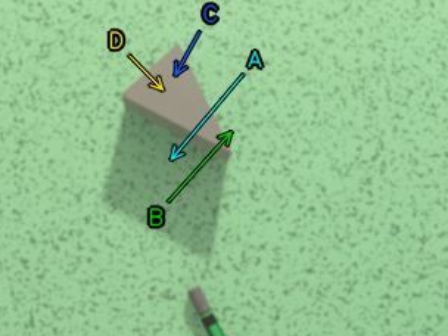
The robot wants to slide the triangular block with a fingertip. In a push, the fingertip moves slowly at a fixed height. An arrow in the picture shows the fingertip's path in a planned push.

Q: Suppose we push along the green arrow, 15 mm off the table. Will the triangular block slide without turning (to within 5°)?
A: No.
